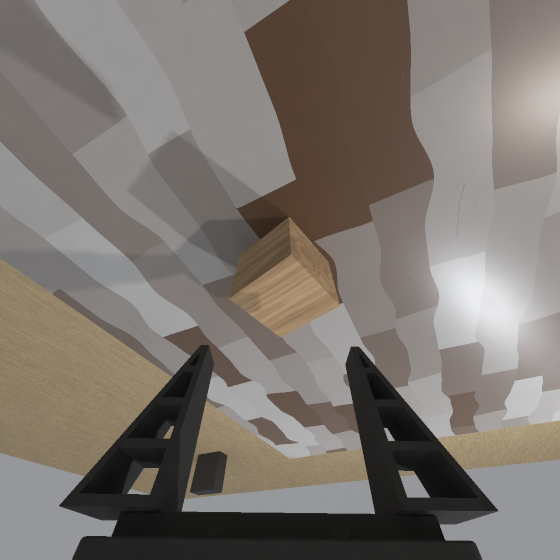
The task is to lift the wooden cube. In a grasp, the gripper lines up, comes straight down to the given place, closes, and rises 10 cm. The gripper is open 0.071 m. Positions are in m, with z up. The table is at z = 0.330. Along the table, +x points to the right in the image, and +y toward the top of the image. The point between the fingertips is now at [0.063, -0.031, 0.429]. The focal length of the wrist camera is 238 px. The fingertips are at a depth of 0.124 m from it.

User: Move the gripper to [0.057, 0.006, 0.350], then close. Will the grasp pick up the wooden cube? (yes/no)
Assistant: no

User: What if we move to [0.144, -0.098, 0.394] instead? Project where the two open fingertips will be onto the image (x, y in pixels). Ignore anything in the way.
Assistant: [337, 365] and [424, 366]

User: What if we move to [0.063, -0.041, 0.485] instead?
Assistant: [181, 503] and [375, 505]
